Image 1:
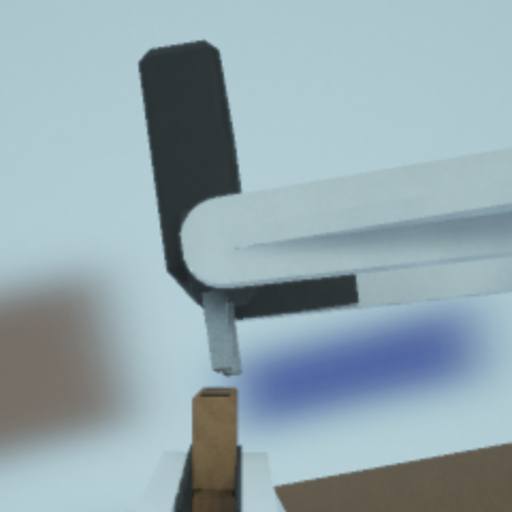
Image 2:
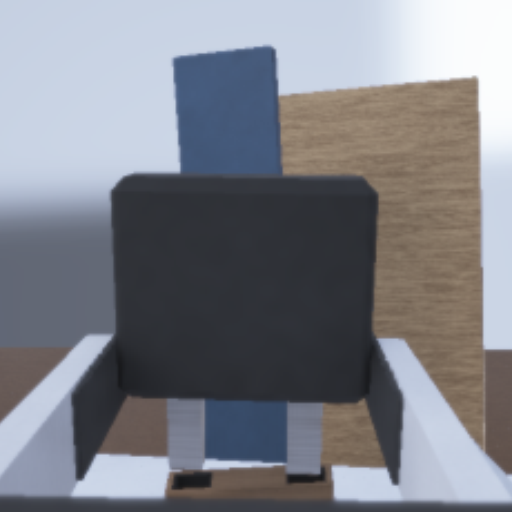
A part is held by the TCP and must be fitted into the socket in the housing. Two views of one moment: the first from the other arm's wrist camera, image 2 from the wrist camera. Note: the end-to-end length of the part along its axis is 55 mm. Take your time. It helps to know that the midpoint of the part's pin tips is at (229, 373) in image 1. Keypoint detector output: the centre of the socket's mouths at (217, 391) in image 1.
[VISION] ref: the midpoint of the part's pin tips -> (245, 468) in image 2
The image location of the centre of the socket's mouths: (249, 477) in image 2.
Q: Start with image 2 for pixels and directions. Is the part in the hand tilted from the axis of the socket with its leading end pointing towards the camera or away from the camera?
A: towards

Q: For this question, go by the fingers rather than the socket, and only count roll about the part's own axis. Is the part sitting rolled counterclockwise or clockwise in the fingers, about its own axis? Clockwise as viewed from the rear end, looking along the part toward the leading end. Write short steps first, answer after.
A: Across its leading end, its midline runs from (170, 466) to (320, 471)
Square in the fingers, that would run from (170, 467) to (320, 469)
So it's rolled about 3° clockwise
Answer: clockwise

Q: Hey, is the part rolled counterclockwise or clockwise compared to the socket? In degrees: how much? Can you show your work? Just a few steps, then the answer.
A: Across its leading end, its midline runs from (170, 466) to (320, 471)
Matched to the socket, that would run from (170, 467) to (320, 469)
So it's rolled about 3° clockwise
Answer: clockwise, 3°

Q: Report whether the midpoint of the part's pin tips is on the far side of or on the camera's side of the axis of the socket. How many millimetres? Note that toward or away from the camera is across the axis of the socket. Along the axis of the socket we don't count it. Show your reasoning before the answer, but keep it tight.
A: Image 2: leading end at (245, 468), socket at (249, 477)
Image 1: leading end at (229, 373), socket at (217, 391)
Let g be the gap along the axis, d the offset away from image 2's camera, and s the offset to the right in image 2
s ≈ -0.6 mm
In image 2 it looks 1.7 mm out along the axis: 0.82 g + 0.57 d = 1.7
In image 1 it looks 2.3 mm across the axis (right is positive): -1.0 d - 0.05 s = 2.3
Solving: g = 3.7 mm, d = -2.3 mm
Answer: camera's side, 2.3 mm

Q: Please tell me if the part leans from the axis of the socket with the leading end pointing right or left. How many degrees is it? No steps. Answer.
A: left, 5°
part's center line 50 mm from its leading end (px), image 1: (194, 117)
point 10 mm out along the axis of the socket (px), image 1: (217, 340)
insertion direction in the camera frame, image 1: [-0.01, 0.99, 0.11]
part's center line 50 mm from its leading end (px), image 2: (245, 202)
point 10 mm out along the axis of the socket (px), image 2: (245, 433)
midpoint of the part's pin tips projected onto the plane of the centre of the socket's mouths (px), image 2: (246, 484)
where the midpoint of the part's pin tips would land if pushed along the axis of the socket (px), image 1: (228, 391)

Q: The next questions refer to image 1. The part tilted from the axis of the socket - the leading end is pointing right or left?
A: right

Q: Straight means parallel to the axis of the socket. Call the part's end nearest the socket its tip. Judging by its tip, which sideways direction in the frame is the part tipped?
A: Right

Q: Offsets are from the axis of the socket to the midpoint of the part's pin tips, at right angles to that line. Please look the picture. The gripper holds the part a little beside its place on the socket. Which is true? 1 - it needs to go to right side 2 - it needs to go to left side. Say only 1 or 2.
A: 2

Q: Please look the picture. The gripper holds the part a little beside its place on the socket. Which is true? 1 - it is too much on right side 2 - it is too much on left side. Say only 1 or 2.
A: 1
